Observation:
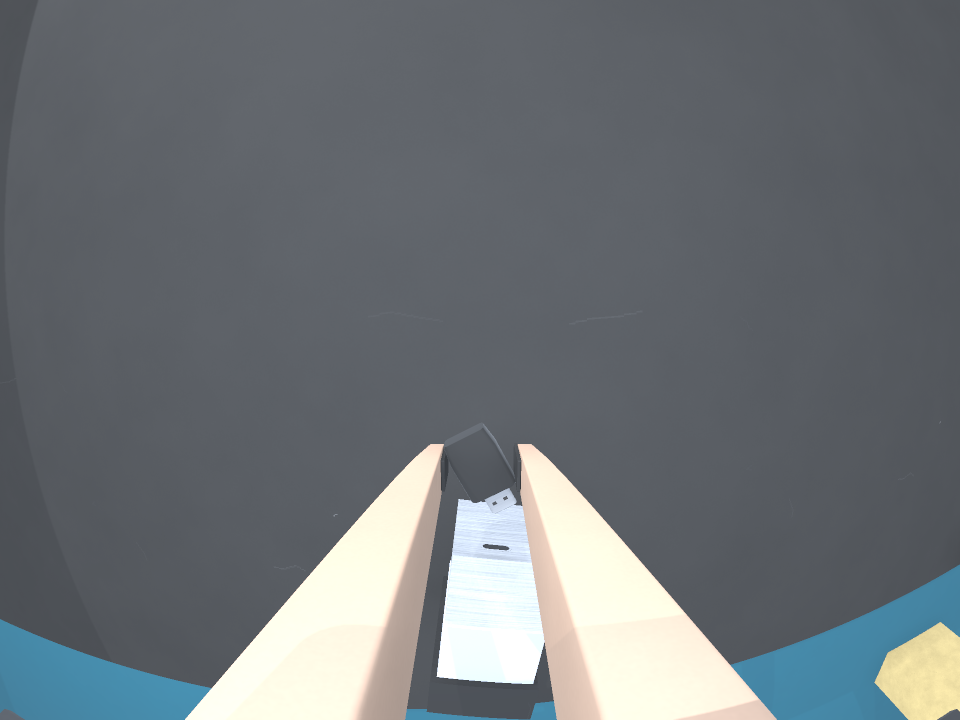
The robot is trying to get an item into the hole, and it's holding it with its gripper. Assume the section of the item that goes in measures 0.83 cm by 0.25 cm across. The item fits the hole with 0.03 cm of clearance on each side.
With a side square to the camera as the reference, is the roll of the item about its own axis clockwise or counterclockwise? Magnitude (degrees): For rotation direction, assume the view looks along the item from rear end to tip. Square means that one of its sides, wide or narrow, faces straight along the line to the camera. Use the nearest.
Clockwise, 10°
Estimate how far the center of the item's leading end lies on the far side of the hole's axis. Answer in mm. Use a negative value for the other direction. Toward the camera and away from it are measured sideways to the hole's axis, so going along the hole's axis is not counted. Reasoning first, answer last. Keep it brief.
Tip at [504, 507], hole at [496, 547]
Gap along the axis ≈ 17.9 mm
Pushed straight in, it lands at [496, 556]
Its miss has a component of 9.4 px towards the camera
Scale that way ≈ 1.52 px/mm
Offset = 9.4 / 1.52 = 6.2 mm
=> -6.2
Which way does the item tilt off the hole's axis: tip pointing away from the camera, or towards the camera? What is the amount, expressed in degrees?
Away, 5°
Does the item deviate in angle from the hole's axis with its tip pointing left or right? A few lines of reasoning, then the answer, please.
Tip at [504, 507]
20 mm back along its center line: [473, 453]
If it were straight, that would be at [514, 446]
The difference has a component of 38.7 px left
At about 3.42 px/mm, that's 38.7 / 3.42 = 11.3 mm
Its rear end leans asin(11.3 / 20) = 34° that way, so its tip points right
=> Right
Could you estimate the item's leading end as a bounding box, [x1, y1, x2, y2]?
[492, 501, 516, 514]
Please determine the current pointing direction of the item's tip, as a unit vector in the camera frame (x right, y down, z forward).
[0.47, 0.88, 0.13]
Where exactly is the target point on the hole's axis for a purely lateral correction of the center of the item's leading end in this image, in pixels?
[503, 499]
